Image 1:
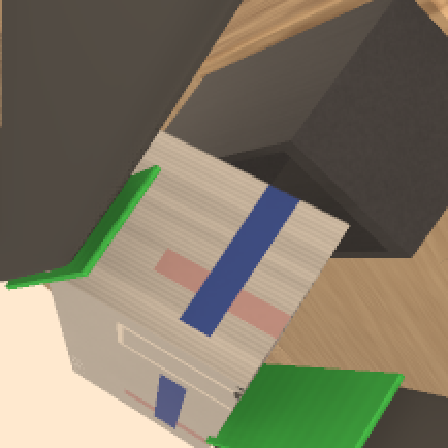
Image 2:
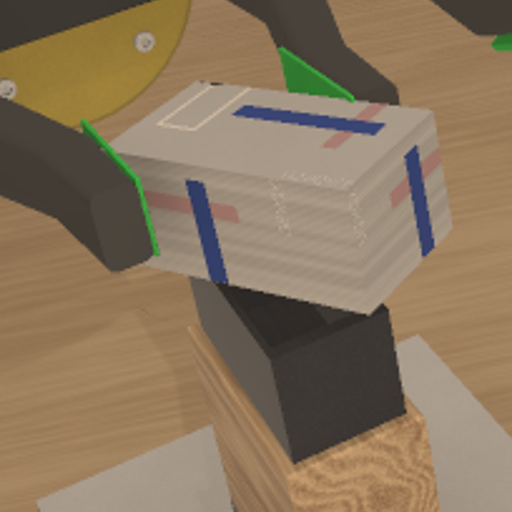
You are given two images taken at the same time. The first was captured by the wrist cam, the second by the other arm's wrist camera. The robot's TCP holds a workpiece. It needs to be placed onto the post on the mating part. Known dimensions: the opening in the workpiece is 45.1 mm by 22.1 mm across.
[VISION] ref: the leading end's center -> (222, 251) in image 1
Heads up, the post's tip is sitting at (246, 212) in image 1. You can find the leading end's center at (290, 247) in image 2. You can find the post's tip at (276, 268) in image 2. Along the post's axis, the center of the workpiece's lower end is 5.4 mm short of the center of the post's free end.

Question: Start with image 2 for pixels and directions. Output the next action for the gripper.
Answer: Swing the workpiece's tail end 4.2° closer to the camera, pivoting on its leading end. Turn it 32.1° clockwise, as seen from its tail end. Shift the workpiece 2.9 mm left and 2.5 mm farther from the camera. Then guide it straight on.
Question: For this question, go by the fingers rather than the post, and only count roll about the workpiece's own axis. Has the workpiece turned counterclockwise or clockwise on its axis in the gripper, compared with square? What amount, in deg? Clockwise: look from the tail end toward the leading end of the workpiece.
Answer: 29.8° counterclockwise
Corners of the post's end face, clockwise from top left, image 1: (127, 179), (290, 140), (412, 257), (217, 258)
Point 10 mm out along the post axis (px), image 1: (205, 268)
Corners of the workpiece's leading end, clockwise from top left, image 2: (131, 264), (223, 189), (453, 229), (370, 316)
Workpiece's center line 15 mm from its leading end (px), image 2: (272, 169)
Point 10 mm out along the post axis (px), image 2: (266, 220)
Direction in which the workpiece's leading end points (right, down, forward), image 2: [0.16, 0.89, 0.42]
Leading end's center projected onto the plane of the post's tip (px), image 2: (295, 272)
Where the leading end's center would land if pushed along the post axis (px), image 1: (243, 222)
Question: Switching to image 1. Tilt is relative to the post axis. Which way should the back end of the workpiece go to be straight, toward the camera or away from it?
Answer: Away from the camera, by 3.6°.
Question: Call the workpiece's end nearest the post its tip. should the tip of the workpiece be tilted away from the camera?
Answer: no
